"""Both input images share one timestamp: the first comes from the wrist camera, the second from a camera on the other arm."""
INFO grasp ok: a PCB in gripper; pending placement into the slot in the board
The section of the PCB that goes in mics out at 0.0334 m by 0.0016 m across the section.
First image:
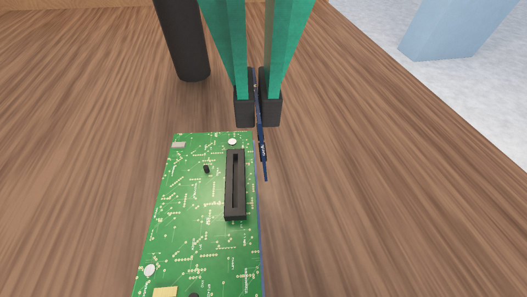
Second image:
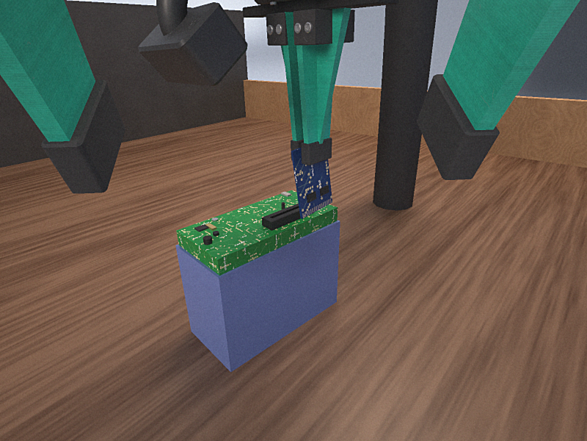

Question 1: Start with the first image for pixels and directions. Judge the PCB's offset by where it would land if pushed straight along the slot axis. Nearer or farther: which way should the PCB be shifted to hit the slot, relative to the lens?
Nearer
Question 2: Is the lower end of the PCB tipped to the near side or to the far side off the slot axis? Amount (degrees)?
4.6 deg to the far side
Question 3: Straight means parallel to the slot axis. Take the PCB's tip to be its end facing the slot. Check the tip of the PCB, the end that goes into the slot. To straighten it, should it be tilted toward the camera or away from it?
Toward the camera
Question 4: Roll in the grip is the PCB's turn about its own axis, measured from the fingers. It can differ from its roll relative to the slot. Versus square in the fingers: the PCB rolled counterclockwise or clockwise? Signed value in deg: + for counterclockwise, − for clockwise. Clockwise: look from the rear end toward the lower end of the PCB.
1.6
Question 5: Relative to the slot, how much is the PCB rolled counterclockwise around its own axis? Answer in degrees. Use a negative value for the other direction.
1.4
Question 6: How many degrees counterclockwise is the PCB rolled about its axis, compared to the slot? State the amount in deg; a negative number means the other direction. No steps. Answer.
1.4
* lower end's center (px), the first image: [263, 156]
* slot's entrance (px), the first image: [235, 178]
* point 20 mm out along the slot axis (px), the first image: [231, 157]
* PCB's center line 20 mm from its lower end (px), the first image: [260, 136]
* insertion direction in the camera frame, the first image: [-0.03, 0.63, 0.78]
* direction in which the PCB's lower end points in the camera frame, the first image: [0.06, 0.55, 0.83]
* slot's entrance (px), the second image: [288, 210]
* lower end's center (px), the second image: [317, 210]
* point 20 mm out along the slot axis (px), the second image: [288, 185]
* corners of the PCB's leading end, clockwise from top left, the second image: [300, 218], [330, 202], [332, 202], [302, 219]
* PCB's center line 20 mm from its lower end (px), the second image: [314, 184]
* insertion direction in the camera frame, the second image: [0.02, 0.90, 0.44]
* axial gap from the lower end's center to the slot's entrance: 1.5 mm
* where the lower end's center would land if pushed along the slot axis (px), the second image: [317, 212]
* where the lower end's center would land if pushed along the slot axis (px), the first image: [263, 157]
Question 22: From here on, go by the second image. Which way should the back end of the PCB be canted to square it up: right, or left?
It should be canted right.
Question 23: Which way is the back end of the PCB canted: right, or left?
It's canted left.
